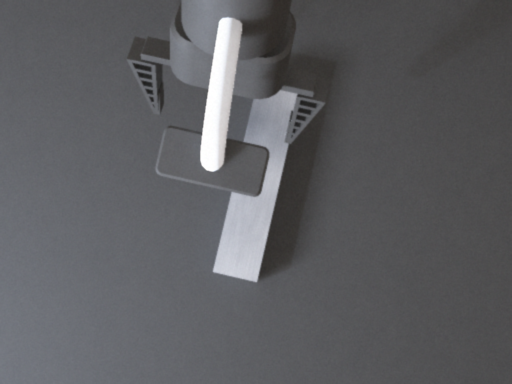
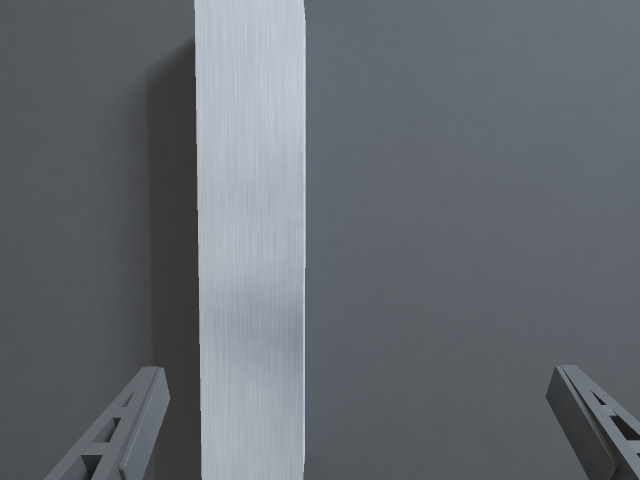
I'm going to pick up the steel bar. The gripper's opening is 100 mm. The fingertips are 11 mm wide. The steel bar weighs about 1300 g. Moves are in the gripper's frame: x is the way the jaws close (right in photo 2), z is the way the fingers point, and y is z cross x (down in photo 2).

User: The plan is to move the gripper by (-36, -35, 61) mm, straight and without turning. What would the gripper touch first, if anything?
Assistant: Nothing

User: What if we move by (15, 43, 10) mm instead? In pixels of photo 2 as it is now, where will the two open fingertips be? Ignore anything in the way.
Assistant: (242, 455) and (550, 454)

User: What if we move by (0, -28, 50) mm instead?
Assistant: (196, 205) and (505, 204)
